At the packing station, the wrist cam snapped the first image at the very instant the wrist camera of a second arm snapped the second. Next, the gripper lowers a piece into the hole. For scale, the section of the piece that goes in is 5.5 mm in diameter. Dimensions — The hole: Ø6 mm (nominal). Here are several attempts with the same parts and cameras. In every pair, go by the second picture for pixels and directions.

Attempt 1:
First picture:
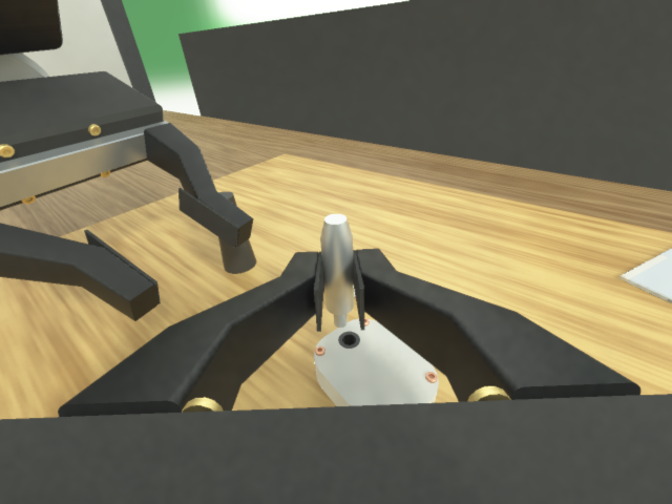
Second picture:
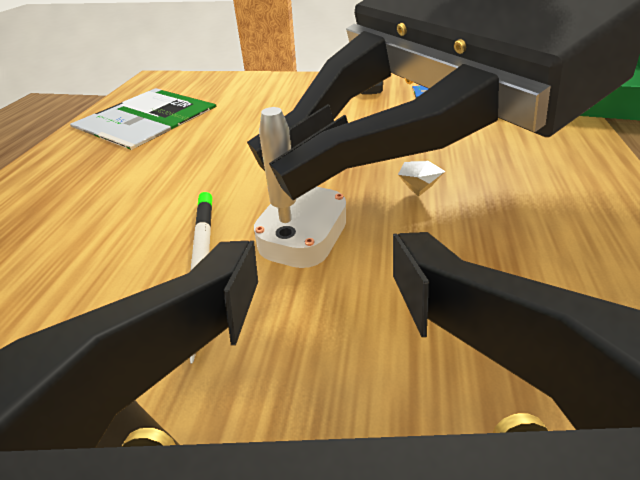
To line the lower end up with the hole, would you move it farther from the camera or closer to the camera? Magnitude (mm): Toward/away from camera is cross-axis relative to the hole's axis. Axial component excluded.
Farther, 3.3 mm
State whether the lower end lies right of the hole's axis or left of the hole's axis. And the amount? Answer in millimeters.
Right, 0.7 mm
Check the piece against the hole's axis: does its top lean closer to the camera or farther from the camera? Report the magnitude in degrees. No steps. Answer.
0 degrees

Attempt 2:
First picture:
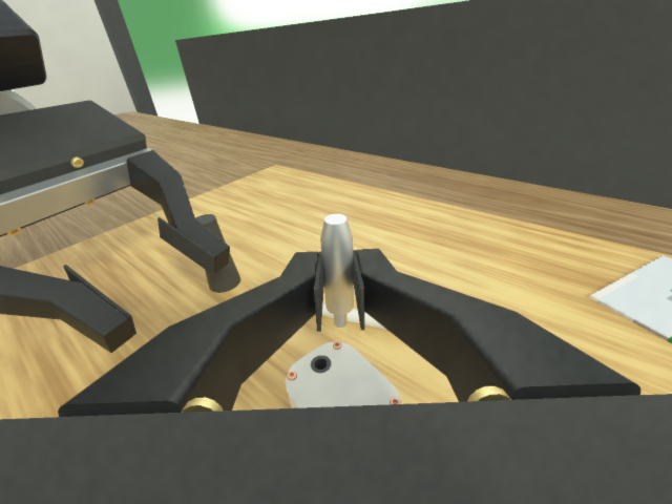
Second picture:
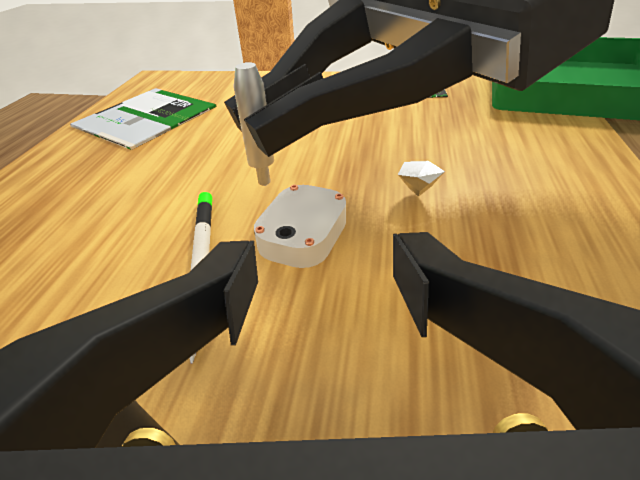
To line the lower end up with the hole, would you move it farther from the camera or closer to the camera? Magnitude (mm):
Closer, 8.5 mm
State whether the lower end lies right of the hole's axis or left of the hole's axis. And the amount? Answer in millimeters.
Left, 6.2 mm
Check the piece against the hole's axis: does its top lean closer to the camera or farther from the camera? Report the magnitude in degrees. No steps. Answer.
Farther, 1 degree

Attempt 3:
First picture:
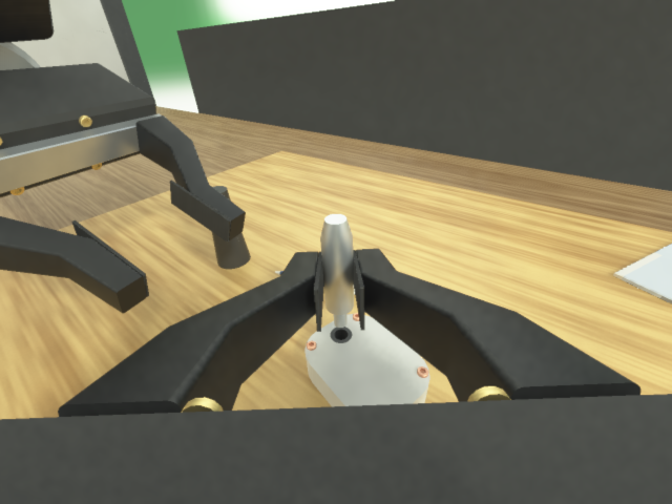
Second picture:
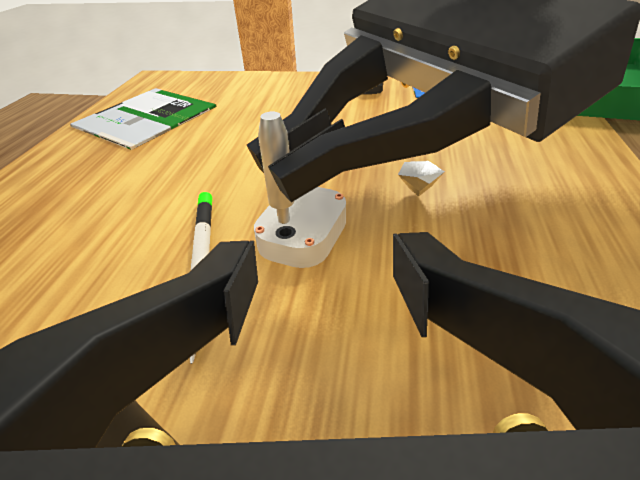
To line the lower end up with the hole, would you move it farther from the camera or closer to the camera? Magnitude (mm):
0.0 mm
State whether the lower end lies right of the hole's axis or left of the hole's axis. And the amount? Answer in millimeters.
0.0 mm
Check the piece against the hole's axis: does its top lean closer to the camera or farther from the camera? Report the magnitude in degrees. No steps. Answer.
0 degrees

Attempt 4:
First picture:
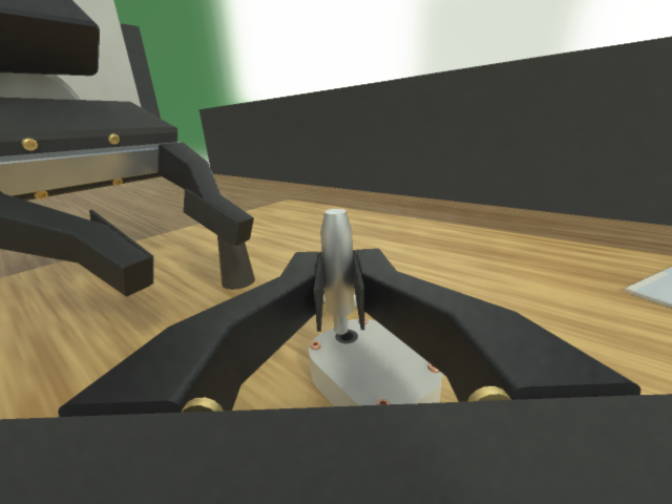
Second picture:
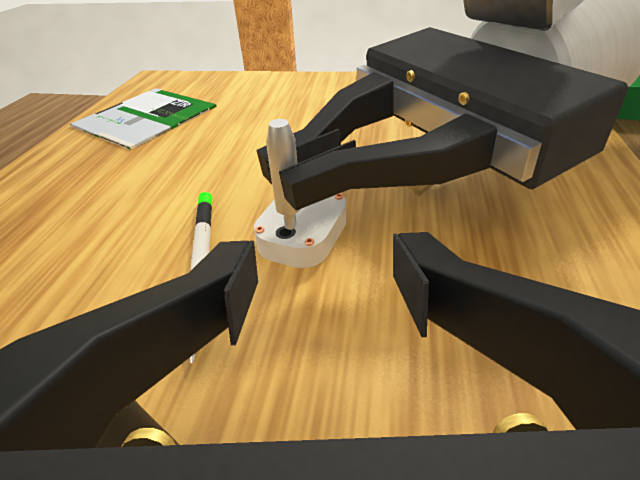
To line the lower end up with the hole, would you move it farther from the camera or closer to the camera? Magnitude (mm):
Farther, 1.3 mm
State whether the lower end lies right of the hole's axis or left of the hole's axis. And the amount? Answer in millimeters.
Right, 2.7 mm
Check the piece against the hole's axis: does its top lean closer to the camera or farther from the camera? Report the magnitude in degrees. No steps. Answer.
0 degrees
